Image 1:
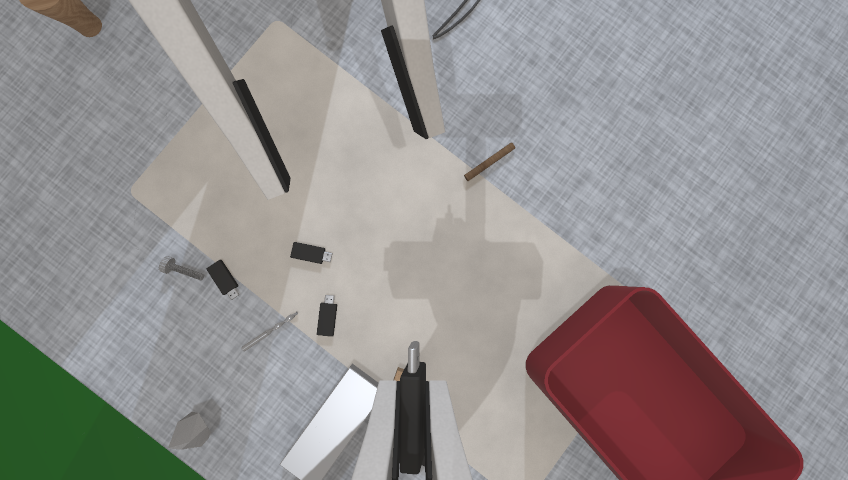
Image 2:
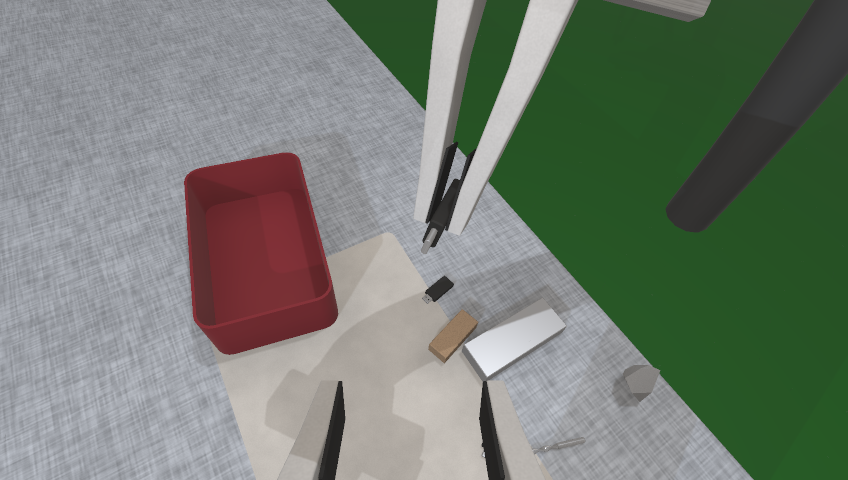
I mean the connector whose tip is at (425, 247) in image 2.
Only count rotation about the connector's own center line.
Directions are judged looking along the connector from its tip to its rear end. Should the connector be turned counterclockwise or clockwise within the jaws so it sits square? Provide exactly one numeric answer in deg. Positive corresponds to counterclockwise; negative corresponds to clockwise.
9
